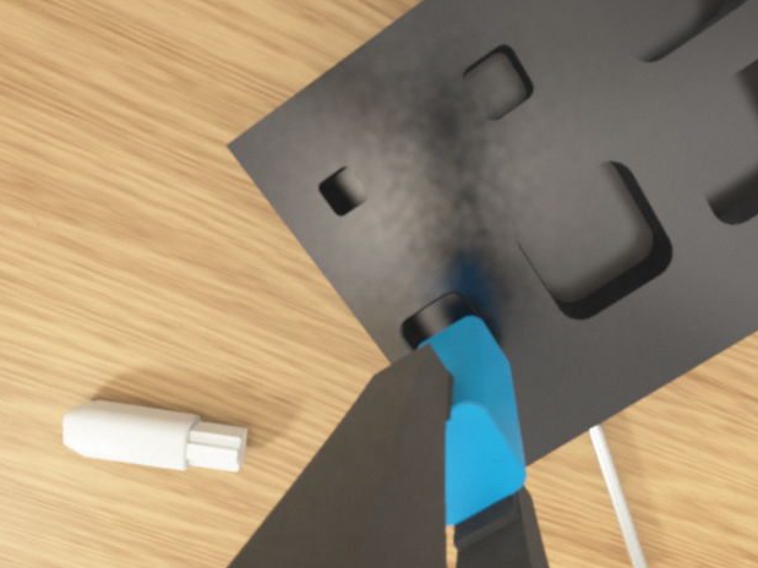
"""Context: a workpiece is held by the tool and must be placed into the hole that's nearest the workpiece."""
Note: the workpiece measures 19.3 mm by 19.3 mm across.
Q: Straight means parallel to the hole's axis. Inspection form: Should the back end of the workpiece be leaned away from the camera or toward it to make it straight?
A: The back end should be leaned 2° away from the camera.

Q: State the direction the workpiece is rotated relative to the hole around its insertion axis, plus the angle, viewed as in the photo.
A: clockwise, 2°

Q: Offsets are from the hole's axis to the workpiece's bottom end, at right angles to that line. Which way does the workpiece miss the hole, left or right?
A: right

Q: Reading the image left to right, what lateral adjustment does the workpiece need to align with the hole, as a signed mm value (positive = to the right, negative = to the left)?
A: -5 mm

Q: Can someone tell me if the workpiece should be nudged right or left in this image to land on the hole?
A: It should be nudged left.

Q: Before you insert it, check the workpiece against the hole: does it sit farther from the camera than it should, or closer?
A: Farther

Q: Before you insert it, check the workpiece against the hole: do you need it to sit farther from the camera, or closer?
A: Closer
